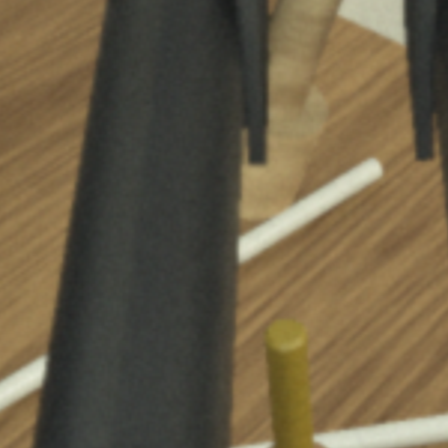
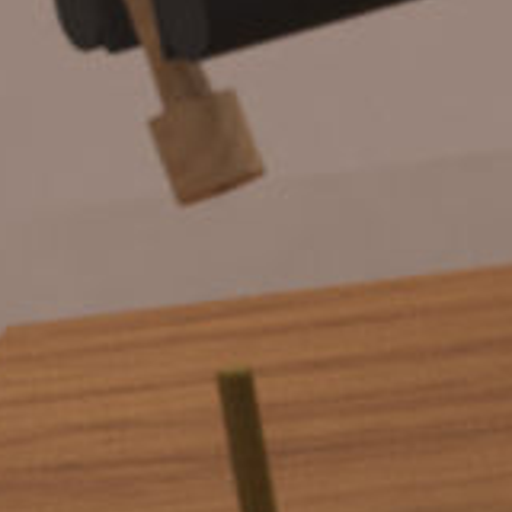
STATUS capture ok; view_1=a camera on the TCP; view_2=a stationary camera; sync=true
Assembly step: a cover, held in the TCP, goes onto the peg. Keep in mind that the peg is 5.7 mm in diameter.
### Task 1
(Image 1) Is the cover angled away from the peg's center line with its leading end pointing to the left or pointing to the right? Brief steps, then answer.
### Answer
Leading end at (238, 180)
20 mm back along its center line: (288, 54)
If it were straight, that would be at (226, 50)
The difference has a component of 61.1 px to the right
At about 8.63 px/mm, that's 61.1 / 8.63 = 7.1 mm
Its tail end leans asin(7.1 / 20) = 21° that way, so its leading end points to the left
=> left
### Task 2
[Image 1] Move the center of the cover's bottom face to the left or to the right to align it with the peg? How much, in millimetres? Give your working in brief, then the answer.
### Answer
Leading end at (238, 180), peg at (285, 331)
Gap along the axis ≈ 28.0 mm
Pushed straight on, it lands at (253, 339)
Its miss has a component of 32.1 px to the left
Scale that way ≈ 7.56 px/mm
Offset = 32.1 / 7.56 = 4.2 mm
=> right, 4.2 mm
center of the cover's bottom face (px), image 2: (222, 189)
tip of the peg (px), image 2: (232, 367)
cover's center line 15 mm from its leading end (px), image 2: (186, 96)
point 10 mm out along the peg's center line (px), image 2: (221, 304)
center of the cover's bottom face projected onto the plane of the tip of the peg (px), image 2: (253, 369)
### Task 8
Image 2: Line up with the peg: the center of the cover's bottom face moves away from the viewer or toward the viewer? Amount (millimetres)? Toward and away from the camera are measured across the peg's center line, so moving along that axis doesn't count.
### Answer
away, 3.1 mm
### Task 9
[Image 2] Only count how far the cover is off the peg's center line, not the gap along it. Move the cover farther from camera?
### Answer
Yes
